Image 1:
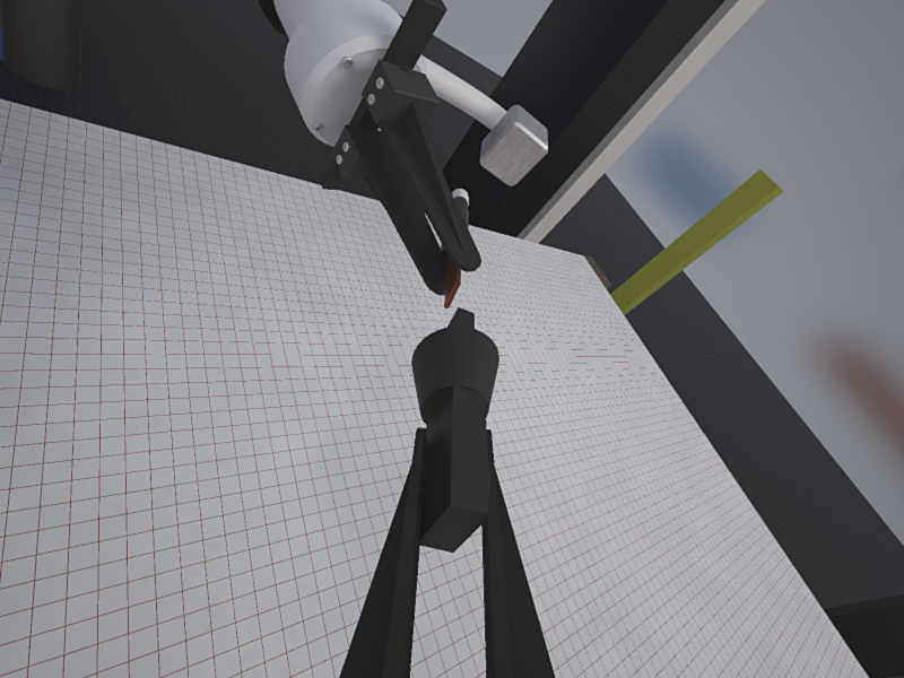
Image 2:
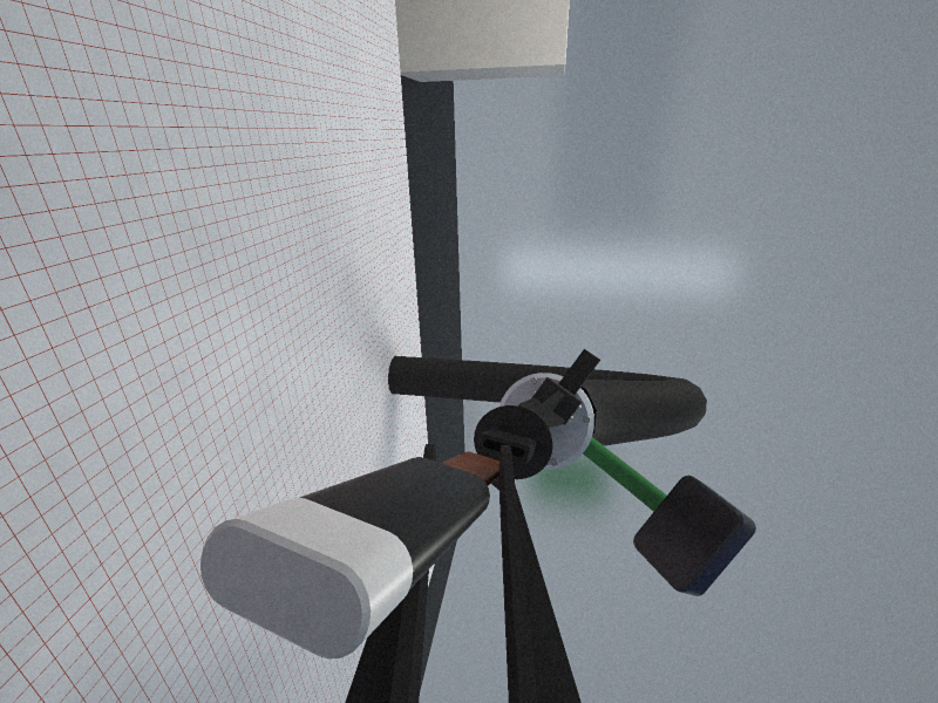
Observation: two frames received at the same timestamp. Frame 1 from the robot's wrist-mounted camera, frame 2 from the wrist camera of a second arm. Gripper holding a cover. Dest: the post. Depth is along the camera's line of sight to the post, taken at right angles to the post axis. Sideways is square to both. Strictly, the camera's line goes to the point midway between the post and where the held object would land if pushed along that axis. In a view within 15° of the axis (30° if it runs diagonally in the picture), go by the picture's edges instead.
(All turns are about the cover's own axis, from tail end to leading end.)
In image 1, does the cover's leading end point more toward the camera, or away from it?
away
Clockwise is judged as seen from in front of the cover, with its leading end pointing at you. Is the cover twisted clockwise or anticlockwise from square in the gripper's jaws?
anticlockwise
